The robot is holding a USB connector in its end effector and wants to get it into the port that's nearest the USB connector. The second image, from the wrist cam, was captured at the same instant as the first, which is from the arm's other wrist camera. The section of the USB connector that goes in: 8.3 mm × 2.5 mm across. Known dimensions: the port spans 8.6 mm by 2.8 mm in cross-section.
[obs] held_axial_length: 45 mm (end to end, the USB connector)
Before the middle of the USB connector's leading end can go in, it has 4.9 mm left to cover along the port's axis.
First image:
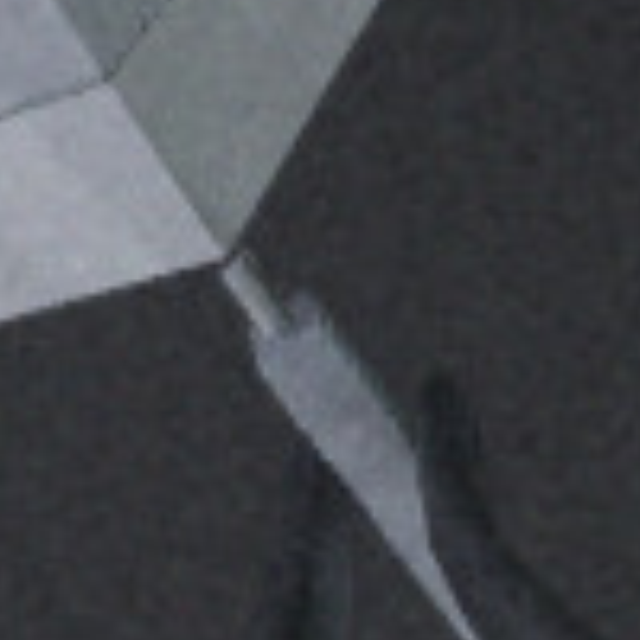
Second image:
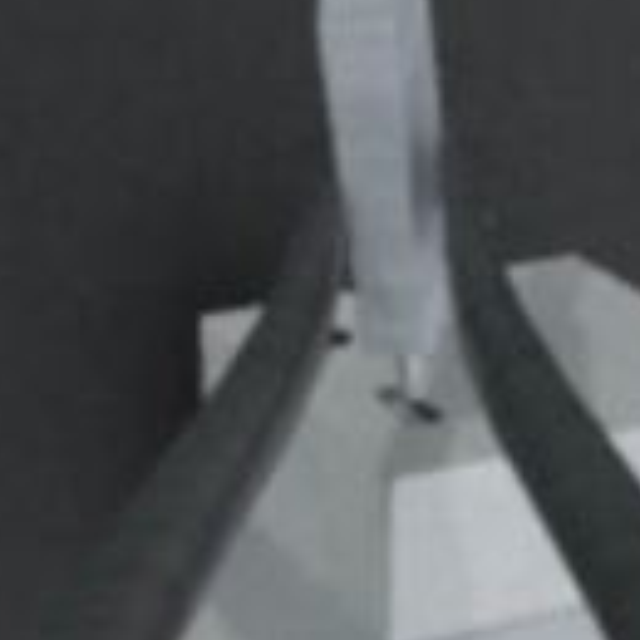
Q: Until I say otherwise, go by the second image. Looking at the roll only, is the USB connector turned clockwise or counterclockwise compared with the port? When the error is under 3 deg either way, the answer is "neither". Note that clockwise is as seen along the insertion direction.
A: Clockwise

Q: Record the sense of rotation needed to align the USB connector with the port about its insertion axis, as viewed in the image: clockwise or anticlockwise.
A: anticlockwise

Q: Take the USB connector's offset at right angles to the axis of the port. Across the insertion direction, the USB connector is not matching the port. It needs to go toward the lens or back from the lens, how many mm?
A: Back from the lens, 5 mm.

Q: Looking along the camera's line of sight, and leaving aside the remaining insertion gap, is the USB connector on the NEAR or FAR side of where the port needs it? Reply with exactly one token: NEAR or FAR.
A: NEAR

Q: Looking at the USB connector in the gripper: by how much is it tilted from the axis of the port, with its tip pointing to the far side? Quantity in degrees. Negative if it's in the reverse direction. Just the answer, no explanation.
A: 13

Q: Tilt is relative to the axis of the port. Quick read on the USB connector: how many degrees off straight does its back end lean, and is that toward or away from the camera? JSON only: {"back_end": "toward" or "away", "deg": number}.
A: {"back_end": "toward", "deg": 13}

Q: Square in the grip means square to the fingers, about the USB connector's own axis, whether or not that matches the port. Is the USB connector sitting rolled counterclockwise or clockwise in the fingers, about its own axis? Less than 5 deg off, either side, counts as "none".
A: Clockwise

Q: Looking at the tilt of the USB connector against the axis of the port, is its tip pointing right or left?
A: Right

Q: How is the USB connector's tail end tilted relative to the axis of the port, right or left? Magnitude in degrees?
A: Left, 6 deg
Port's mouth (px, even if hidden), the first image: (204, 171)
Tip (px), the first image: (228, 254)
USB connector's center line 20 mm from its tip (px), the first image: (379, 454)
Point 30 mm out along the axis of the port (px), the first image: (388, 448)
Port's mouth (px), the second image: (409, 405)
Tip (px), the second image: (420, 375)
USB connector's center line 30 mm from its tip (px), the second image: (382, 76)
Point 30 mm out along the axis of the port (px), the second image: (410, 87)
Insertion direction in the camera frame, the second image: [0.00, 0.97, 0.25]
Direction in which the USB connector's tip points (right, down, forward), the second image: [0.11, 0.88, 0.47]
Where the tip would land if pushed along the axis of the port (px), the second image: (419, 427)
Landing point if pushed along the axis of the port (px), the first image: (195, 205)
